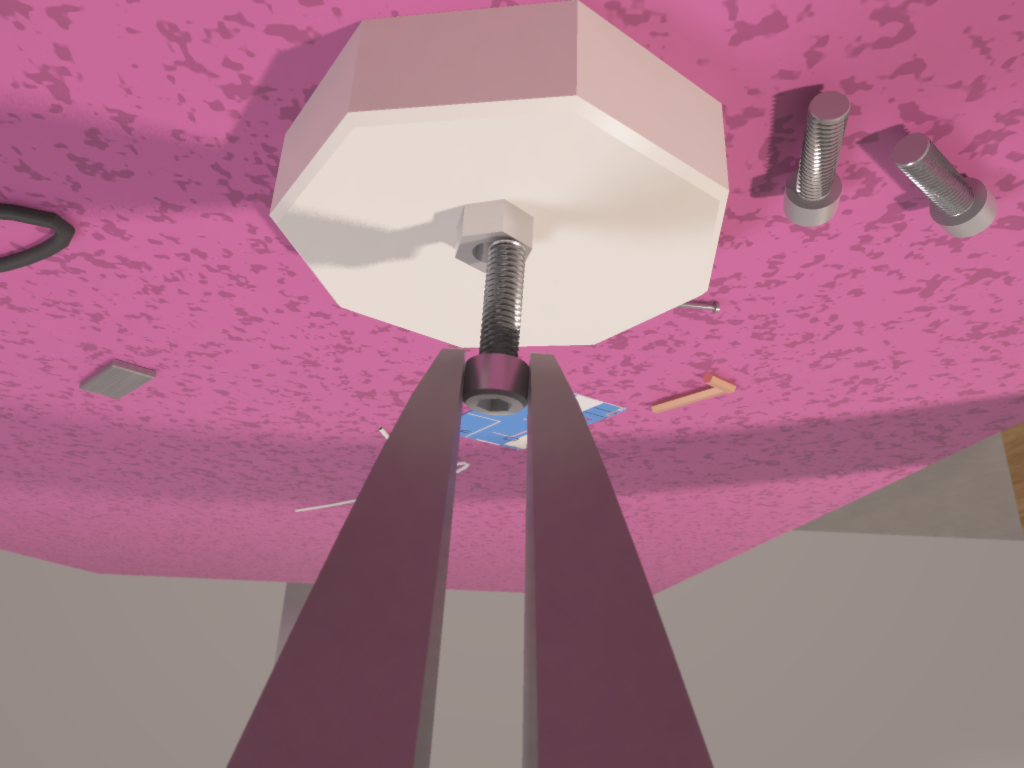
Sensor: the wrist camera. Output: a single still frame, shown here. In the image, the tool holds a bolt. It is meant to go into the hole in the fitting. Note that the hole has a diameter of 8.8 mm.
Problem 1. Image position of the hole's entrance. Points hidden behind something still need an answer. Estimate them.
(493, 253)

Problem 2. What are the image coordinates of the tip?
(507, 249)

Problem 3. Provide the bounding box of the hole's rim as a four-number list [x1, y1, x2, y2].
[472, 241, 513, 264]

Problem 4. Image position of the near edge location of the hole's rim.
(493, 241)

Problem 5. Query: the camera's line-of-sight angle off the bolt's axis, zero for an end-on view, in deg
56

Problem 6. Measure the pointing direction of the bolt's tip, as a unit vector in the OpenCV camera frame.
[0.07, -0.92, 0.39]

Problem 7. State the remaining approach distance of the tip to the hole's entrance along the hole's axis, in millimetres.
1 mm

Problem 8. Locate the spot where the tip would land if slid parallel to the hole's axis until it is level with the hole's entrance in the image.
(507, 244)

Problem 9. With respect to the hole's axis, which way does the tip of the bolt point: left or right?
right

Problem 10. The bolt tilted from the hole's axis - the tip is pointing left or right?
right

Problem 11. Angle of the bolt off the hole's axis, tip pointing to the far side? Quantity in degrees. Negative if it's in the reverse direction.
1

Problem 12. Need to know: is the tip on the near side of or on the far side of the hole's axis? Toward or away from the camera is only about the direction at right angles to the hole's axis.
near side

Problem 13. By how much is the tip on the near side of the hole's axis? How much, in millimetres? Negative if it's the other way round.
4

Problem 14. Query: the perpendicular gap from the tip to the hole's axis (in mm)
5
